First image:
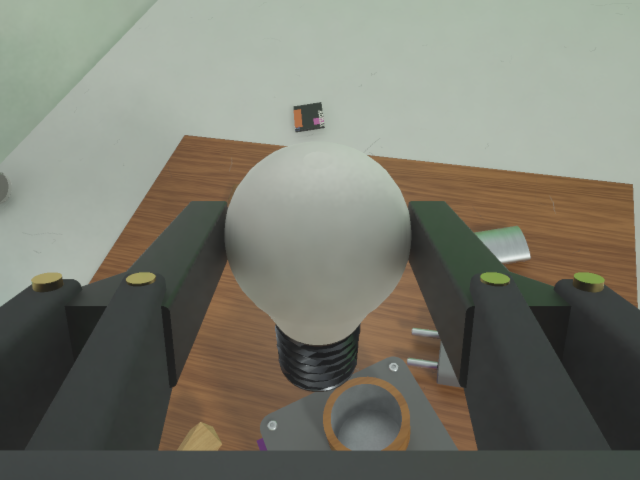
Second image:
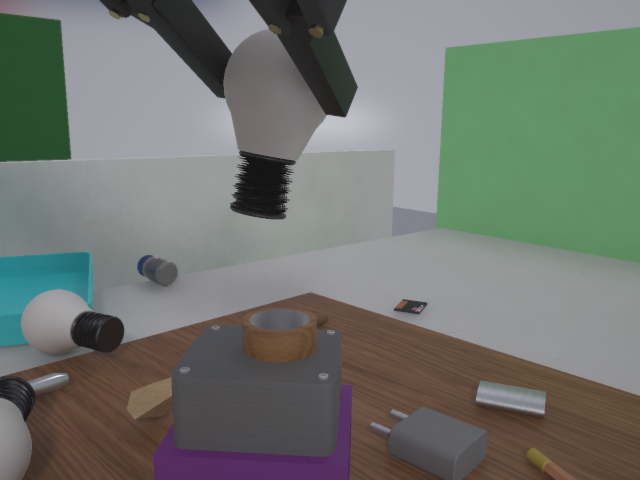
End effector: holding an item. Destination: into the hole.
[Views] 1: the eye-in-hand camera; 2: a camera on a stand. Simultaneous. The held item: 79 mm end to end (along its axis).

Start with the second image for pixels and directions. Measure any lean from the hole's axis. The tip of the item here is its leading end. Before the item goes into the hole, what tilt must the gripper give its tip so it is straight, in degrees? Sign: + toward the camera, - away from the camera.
-2°
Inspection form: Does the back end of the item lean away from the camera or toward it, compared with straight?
The back end leans 2° away from the camera.
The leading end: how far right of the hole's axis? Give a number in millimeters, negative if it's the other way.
-9
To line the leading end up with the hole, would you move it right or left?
Right
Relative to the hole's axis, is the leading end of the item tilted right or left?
Left
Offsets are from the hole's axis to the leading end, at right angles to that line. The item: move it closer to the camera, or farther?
Closer
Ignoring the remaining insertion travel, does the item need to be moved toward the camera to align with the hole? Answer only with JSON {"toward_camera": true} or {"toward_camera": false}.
{"toward_camera": true}
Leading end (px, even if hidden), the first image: [317, 359]
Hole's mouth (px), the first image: [366, 417]
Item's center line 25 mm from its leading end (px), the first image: [317, 310]
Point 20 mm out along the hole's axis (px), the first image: [362, 395]
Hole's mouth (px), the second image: [279, 319]
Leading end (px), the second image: [258, 213]
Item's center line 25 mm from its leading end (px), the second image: [267, 157]
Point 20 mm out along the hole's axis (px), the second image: [279, 275]
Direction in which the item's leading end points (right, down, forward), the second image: [-0.18, 0.97, 0.16]
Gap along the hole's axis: 46 mm
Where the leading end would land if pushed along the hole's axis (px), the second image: [259, 313]
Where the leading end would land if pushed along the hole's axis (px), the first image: [333, 413]
